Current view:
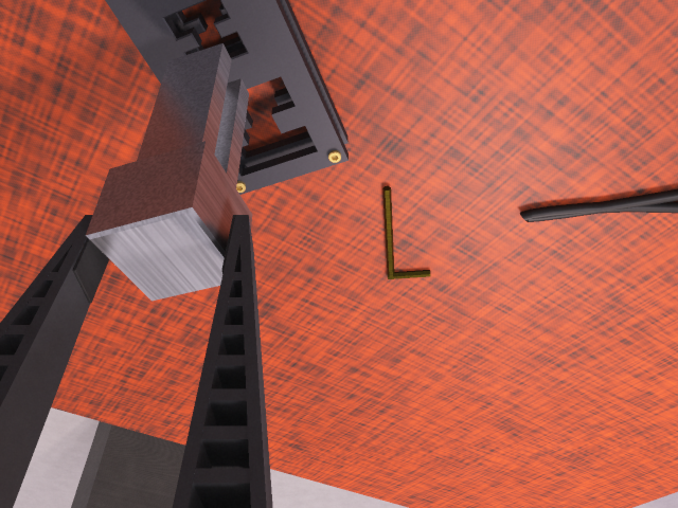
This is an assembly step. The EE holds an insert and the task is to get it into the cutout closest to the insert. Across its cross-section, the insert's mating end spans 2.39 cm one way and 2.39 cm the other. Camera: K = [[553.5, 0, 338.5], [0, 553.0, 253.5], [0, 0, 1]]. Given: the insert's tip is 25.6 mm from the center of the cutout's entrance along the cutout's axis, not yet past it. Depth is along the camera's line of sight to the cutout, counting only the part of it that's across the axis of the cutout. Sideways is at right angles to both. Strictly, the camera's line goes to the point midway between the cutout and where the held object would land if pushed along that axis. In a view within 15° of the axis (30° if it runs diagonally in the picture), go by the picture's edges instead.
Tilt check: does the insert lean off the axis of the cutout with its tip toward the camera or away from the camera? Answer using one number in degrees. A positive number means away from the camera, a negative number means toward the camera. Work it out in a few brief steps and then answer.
If it were straight, the insert would be seen about 30° from end-on
It's seen about 33° from end-on
Its back end leans 33 - 30 = 3° away from the camera, so its tip points toward the camera
=> -3

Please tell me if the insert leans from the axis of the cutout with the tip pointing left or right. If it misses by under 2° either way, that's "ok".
Left

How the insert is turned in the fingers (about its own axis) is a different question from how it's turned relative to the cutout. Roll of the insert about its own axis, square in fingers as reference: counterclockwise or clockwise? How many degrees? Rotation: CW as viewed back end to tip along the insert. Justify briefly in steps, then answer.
Across its tip, its midline runs from [186, 83] to [234, 68]
Square in the fingers, that would run from [183, 76] to [236, 75]
So it's rolled about 18° counterclockwise
=> 18° counterclockwise

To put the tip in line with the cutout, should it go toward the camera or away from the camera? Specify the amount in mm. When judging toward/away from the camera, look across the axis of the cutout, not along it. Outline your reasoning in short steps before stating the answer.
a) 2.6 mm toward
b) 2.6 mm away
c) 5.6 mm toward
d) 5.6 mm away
Tip at [210, 76], cutout at [206, 36]
Gap along the axis ≈ 25.6 mm
Pushed straight in, it lands at [219, 48]
Its miss has a component of 5.5 px away from the camera
Scale that way ≈ 2.1 px/mm
Offset = 5.5 / 2.1 = 2.6 mm
=> a

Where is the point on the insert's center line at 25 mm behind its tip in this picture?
[202, 112]

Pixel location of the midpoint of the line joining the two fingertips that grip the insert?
[171, 231]

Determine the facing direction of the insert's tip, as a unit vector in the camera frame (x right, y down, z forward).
[-0.03, -0.76, 0.65]

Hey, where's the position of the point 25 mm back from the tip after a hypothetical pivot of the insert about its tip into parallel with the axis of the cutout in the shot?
[199, 108]

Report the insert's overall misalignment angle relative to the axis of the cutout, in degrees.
5
